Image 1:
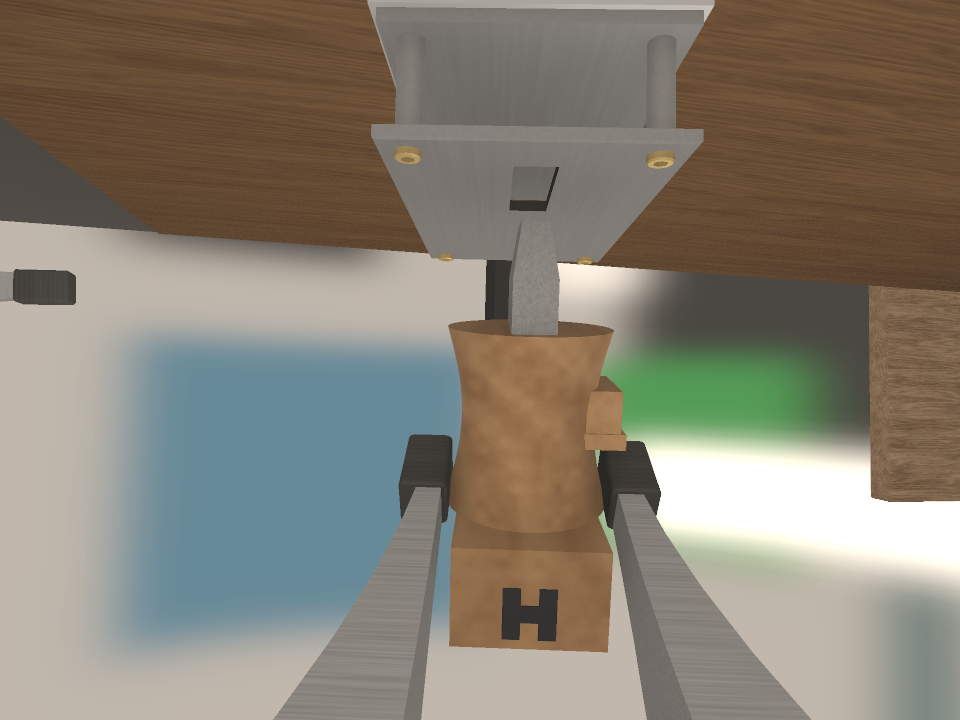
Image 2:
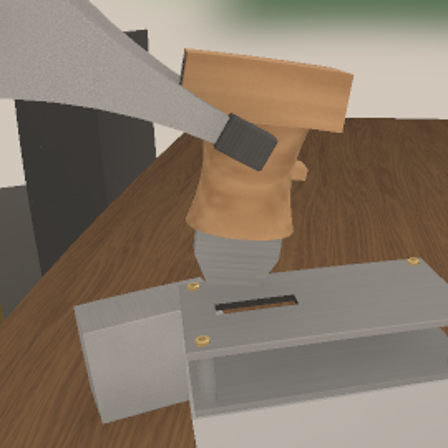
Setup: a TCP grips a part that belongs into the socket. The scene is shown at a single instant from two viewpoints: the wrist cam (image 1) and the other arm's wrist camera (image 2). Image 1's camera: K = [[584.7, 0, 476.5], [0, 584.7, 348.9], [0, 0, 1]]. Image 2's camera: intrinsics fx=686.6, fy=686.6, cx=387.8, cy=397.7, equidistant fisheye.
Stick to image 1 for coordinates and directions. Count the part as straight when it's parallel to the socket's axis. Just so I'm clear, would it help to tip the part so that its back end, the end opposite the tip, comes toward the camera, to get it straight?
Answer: Yes
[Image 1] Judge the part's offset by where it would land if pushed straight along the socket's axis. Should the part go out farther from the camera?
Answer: Yes
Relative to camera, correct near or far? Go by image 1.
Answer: Far
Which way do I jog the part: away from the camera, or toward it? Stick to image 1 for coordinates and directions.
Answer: away
